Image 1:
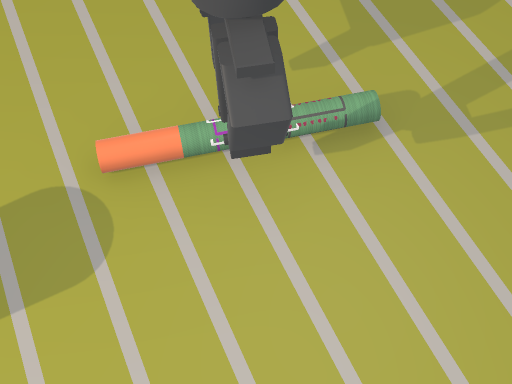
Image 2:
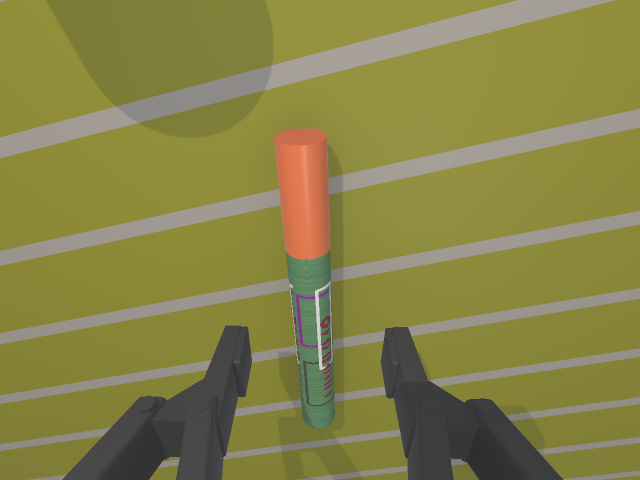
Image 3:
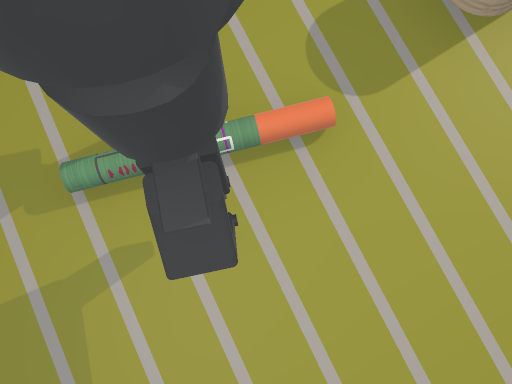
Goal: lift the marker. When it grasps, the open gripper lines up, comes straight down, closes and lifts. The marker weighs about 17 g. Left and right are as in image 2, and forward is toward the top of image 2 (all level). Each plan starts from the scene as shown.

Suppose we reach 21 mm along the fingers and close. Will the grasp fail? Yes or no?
No

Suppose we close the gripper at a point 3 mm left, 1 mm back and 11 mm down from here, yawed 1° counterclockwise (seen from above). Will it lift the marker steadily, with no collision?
No
